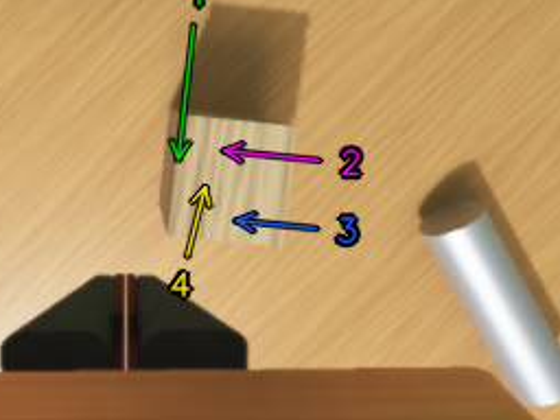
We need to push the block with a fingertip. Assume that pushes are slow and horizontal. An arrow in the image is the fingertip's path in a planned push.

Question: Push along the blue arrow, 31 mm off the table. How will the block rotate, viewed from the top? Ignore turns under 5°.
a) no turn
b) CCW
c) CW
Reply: c
